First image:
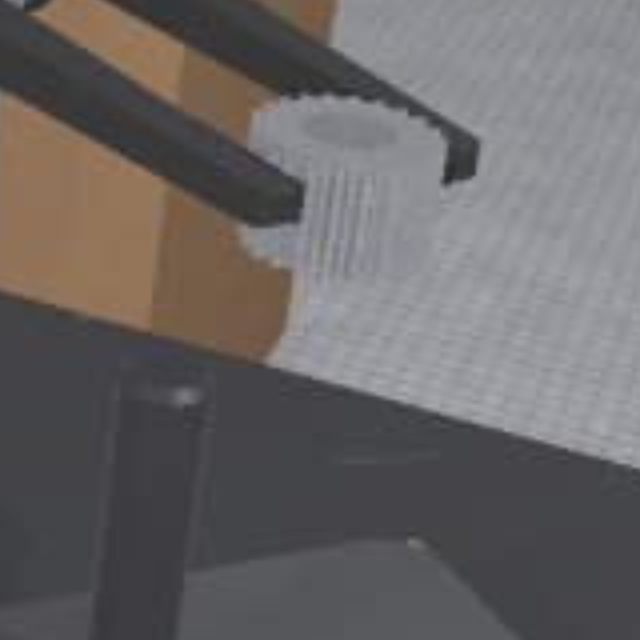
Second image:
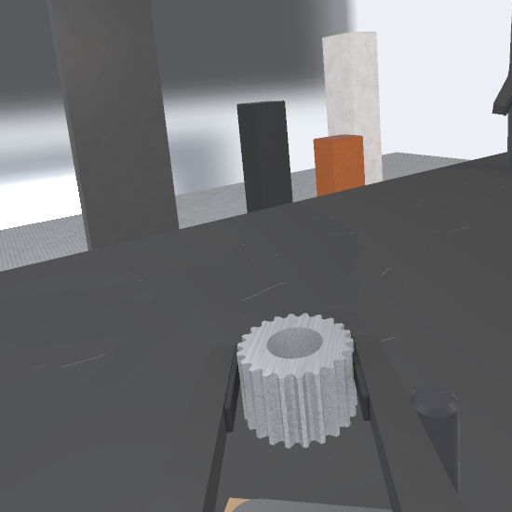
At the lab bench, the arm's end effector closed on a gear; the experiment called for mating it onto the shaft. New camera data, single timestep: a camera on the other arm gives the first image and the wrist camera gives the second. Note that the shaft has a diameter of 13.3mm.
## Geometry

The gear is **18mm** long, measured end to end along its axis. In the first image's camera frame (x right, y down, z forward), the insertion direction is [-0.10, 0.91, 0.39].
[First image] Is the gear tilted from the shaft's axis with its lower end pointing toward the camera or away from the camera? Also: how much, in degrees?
Toward, 1 degree

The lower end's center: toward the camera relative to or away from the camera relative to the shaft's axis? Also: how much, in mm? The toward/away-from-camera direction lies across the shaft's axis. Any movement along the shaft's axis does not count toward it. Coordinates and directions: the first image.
Away, 32 mm

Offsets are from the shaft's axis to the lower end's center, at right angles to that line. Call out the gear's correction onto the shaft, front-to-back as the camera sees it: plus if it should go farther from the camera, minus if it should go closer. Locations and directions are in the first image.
-32 mm

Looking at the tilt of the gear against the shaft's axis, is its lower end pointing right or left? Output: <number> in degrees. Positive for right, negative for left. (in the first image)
1

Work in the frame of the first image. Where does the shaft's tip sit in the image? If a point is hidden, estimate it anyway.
(168, 370)

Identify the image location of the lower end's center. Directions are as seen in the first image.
(332, 241)

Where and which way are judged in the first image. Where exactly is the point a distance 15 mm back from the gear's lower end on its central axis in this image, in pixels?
(346, 148)

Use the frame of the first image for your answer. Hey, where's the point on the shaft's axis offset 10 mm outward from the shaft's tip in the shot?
(176, 305)

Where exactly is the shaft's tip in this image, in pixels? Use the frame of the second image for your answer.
(433, 395)

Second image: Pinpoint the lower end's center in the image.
(300, 405)

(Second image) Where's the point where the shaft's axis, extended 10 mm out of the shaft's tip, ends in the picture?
(433, 363)

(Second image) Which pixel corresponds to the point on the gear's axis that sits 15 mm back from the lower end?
(295, 352)

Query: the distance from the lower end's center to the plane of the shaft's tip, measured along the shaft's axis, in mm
8 mm

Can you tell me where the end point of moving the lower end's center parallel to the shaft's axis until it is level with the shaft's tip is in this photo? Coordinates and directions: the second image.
(302, 430)

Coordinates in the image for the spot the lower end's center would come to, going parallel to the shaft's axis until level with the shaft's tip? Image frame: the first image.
(324, 286)

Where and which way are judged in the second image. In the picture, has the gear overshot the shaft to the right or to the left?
It has overshot to the left.

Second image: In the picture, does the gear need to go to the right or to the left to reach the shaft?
It needs to go to the right.
